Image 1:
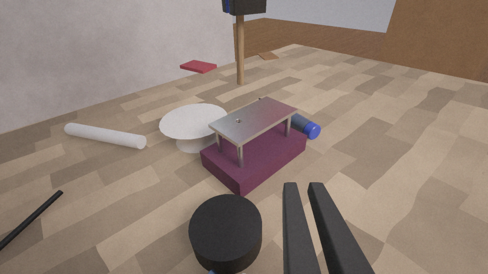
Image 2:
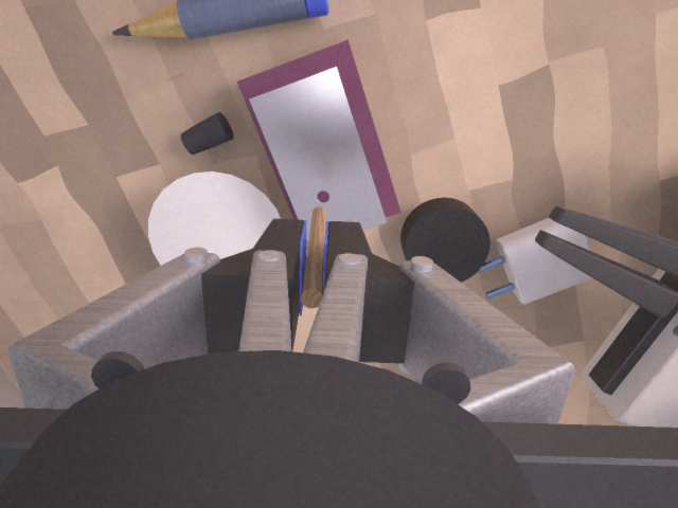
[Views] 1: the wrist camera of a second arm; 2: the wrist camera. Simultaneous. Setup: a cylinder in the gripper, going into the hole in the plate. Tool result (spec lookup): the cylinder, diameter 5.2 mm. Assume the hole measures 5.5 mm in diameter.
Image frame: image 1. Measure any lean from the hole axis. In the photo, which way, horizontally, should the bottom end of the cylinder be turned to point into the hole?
Right
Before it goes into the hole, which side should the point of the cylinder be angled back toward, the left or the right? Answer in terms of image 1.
It should be angled back toward the right.
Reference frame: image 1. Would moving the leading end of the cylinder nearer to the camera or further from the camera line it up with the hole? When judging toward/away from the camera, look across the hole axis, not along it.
Nearer
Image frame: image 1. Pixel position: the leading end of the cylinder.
(240, 83)
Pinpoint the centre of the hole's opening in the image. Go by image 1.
(238, 120)
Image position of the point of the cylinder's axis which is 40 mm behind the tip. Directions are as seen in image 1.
(240, 25)
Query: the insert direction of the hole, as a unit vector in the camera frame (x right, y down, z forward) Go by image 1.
[0.04, 0.80, 0.59]
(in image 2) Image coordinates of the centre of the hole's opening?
(323, 197)
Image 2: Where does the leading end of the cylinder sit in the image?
(319, 213)
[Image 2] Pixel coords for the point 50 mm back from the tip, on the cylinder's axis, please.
(314, 265)
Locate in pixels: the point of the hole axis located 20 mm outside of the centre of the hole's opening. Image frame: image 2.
(321, 211)
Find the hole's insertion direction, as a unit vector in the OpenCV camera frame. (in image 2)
[-0.01, -0.40, 0.92]
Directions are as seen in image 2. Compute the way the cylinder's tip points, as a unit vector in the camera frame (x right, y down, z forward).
[-0.03, -0.36, 0.93]
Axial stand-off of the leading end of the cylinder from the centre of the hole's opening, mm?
32.0 mm
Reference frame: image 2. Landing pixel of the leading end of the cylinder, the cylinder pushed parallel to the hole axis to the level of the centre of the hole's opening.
(322, 189)
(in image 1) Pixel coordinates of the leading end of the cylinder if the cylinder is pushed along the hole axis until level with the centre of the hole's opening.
(242, 119)
